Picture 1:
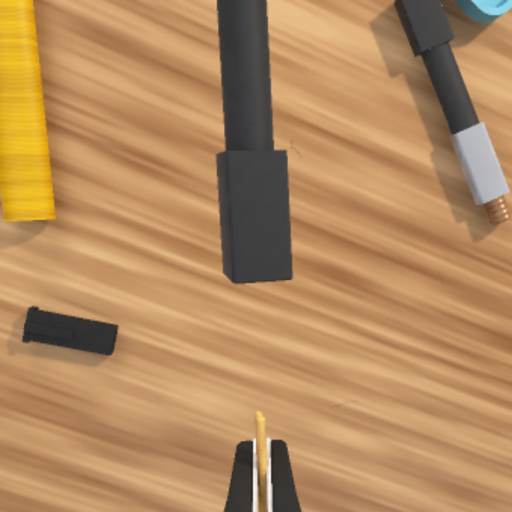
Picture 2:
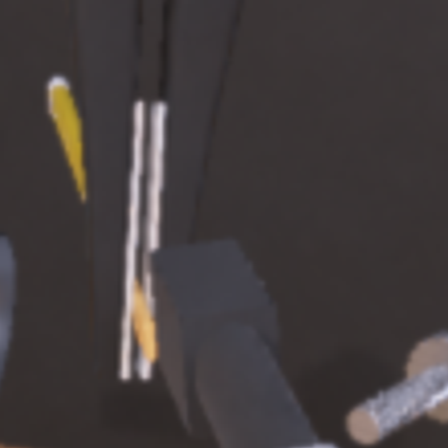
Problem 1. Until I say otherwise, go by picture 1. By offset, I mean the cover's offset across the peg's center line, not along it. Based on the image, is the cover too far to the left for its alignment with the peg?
No
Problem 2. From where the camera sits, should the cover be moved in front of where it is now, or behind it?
behind
